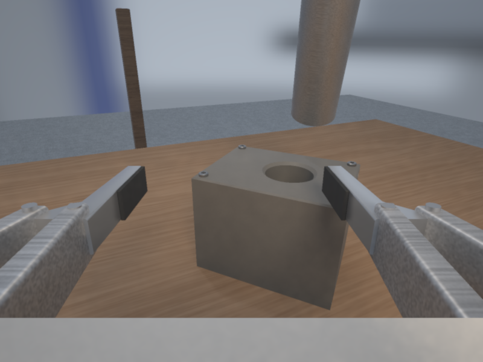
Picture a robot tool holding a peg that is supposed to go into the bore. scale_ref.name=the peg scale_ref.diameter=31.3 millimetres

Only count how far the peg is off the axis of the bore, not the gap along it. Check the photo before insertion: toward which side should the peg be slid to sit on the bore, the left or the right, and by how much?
The left, 11.8 mm
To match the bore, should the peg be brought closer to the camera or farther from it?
Closer
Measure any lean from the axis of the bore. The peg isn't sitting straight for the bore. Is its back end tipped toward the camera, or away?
Toward
